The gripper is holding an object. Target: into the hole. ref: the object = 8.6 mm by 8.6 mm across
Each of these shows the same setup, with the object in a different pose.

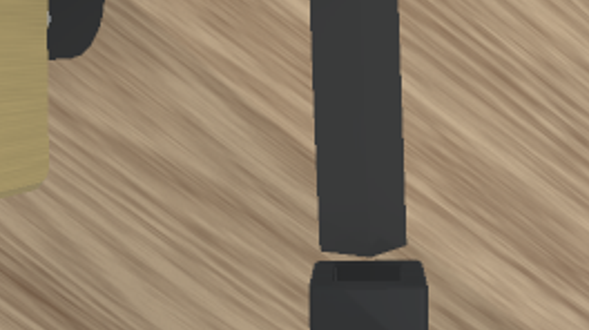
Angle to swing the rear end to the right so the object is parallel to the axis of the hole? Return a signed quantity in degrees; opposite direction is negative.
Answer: 2
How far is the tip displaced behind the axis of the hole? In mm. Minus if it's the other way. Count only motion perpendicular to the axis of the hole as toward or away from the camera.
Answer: 3.7
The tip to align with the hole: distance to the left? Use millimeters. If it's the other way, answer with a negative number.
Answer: -0.6
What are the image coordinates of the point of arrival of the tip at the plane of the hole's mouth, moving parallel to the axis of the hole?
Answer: (363, 266)

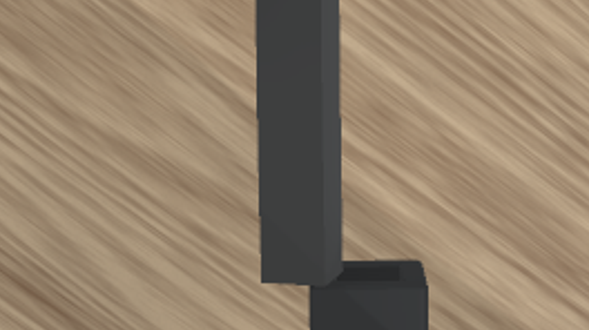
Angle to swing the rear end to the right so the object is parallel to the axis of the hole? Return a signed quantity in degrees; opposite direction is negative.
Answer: 0
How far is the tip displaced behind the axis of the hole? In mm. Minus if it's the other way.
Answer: -2.6
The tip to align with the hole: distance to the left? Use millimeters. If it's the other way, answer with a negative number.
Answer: -8.7
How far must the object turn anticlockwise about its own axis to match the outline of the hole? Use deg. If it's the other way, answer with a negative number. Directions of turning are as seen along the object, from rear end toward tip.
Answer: 14
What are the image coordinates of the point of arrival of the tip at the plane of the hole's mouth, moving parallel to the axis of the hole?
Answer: (303, 277)

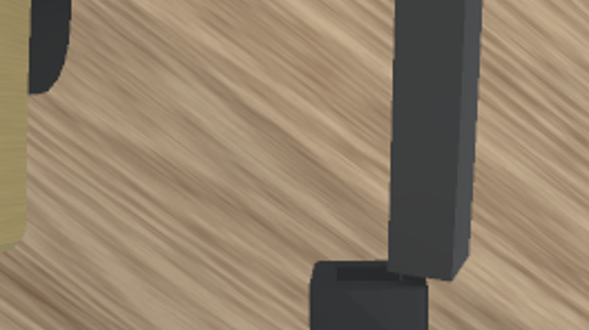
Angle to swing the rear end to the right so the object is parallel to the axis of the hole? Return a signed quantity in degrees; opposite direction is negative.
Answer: -2
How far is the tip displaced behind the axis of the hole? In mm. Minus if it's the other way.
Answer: -3.0
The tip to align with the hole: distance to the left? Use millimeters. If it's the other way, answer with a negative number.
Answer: 8.1
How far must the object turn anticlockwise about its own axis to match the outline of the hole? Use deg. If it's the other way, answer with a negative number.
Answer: 21
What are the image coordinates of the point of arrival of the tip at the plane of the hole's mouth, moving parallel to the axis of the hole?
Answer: (429, 277)

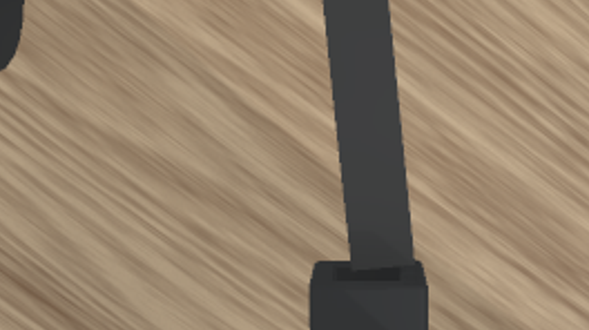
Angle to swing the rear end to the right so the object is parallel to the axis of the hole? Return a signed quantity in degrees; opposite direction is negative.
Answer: 5
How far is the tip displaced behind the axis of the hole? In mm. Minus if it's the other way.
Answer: 4.6
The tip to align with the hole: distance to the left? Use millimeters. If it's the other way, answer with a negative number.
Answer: 2.1
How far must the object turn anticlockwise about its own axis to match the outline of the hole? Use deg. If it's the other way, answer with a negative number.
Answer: 2
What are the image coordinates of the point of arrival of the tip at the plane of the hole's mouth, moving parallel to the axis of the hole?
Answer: (383, 264)
